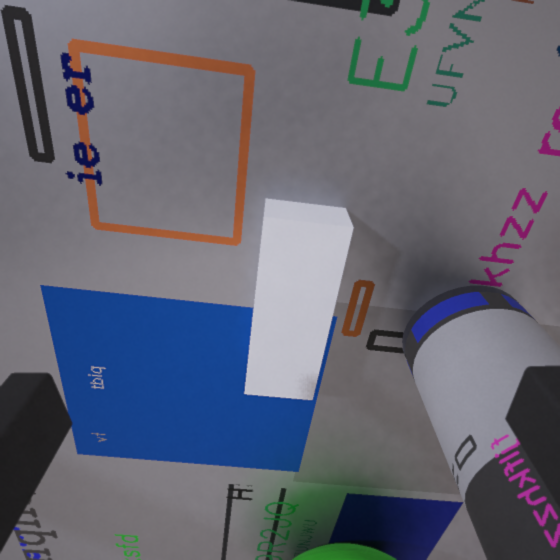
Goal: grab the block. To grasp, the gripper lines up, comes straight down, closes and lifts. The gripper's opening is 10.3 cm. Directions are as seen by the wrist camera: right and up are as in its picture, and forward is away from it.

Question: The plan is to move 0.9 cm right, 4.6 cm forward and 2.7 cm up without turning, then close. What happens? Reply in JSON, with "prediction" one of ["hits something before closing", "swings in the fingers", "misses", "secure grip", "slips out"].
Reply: {"prediction": "misses"}
